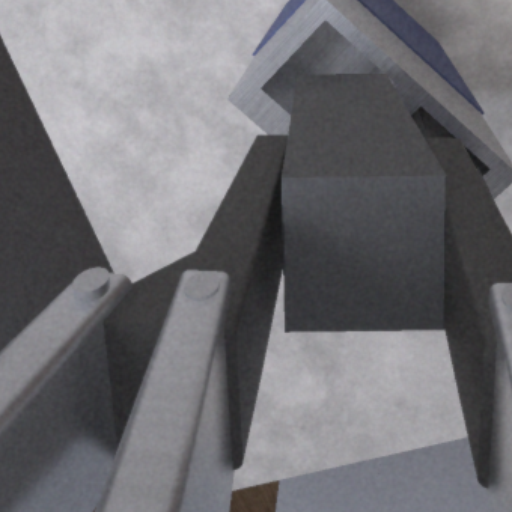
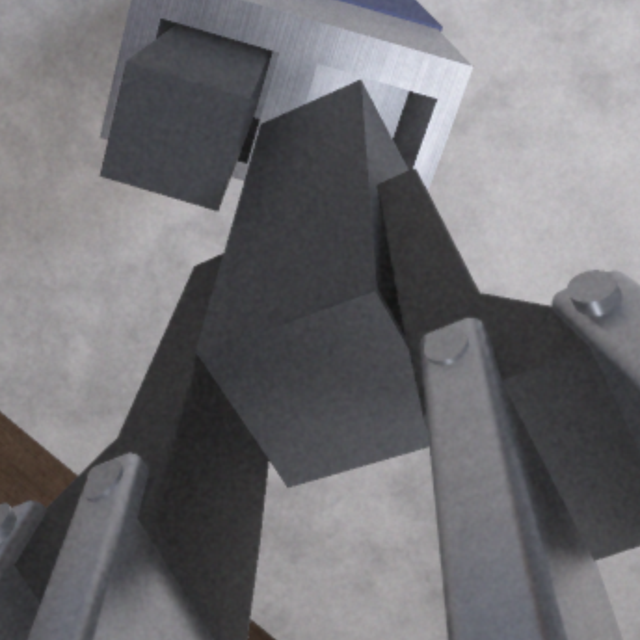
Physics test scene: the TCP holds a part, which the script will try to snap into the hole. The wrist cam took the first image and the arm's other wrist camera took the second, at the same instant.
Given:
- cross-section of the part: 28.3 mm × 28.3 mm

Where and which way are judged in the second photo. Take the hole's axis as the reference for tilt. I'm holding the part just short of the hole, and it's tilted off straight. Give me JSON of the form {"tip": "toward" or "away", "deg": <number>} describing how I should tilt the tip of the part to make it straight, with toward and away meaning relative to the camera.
{"tip": "away", "deg": 6}
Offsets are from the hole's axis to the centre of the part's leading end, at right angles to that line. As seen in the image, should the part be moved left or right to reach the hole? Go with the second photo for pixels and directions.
Right
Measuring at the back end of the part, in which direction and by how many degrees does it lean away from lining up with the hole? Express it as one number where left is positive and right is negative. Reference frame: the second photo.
+2°
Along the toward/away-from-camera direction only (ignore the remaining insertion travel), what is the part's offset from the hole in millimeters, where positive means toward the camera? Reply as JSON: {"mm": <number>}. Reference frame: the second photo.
{"mm": 2.9}
